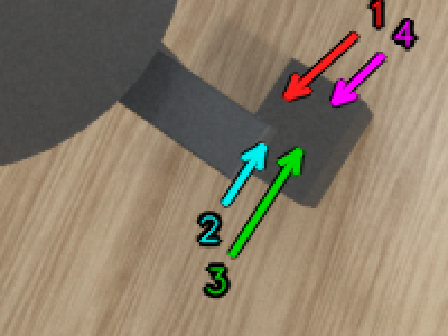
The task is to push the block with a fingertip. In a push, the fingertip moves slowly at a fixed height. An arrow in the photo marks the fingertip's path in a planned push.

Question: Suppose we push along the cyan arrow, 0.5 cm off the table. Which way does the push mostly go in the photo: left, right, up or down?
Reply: up

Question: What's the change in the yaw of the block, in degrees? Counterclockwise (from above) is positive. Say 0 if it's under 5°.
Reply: -13
